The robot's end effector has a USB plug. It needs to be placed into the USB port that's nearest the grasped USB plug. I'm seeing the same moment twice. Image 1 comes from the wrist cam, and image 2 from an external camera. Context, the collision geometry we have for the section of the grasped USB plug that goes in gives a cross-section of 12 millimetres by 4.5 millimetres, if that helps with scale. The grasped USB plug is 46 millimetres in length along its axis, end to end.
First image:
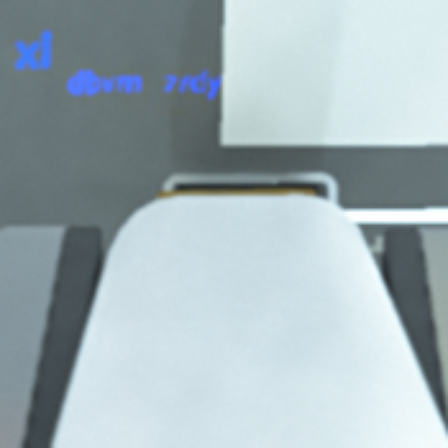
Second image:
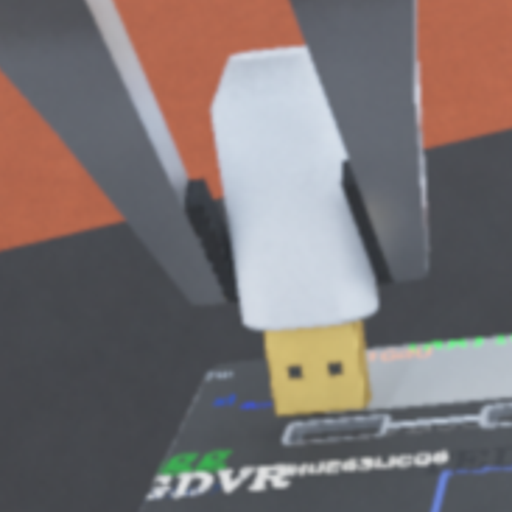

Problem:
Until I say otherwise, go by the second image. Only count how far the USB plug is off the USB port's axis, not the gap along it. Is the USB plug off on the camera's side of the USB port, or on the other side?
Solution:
the other side
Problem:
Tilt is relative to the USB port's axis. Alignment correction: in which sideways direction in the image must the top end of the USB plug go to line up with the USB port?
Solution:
Left
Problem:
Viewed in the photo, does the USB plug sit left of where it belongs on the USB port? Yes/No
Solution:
Yes
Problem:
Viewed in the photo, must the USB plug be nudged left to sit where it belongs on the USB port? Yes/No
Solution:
No
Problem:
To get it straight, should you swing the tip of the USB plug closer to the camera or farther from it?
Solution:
farther
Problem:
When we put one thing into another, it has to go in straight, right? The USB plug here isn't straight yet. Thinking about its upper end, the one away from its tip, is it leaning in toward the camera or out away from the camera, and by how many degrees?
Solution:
Out away from the camera, 9 degrees.
